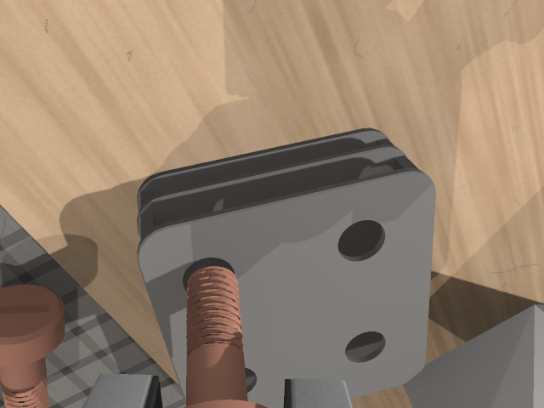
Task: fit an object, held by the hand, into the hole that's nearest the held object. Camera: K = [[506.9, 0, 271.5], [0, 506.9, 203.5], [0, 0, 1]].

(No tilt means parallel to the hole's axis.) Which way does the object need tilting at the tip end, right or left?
Left

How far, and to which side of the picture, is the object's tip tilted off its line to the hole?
7° to the right

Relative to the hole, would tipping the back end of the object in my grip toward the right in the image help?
Yes

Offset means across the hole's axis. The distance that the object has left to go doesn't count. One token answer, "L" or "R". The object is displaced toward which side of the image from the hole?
R

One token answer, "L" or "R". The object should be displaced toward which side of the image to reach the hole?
L

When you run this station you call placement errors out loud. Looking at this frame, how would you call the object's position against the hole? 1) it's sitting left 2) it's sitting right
2

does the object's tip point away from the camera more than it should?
no

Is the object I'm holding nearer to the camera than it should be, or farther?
It's nearer than it should be.

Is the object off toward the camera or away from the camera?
toward the camera

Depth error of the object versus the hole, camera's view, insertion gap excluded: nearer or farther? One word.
nearer
